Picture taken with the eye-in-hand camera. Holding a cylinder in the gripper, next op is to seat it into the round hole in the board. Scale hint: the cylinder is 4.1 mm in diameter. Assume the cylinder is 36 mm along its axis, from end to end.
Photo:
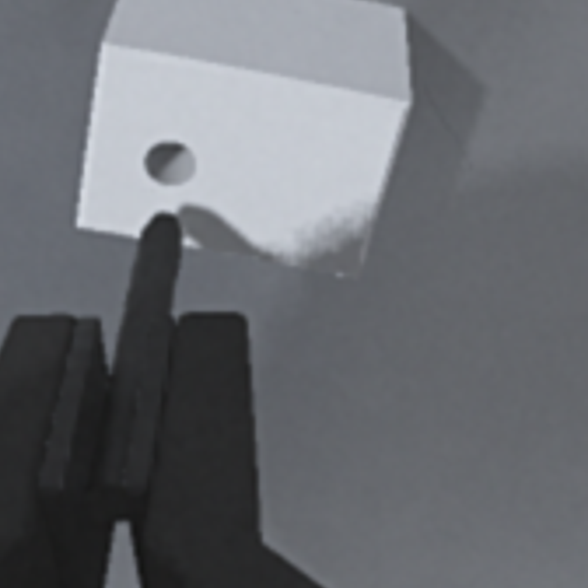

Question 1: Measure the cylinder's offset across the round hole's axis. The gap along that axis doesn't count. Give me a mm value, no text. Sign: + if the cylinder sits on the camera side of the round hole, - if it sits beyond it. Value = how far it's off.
-3.9
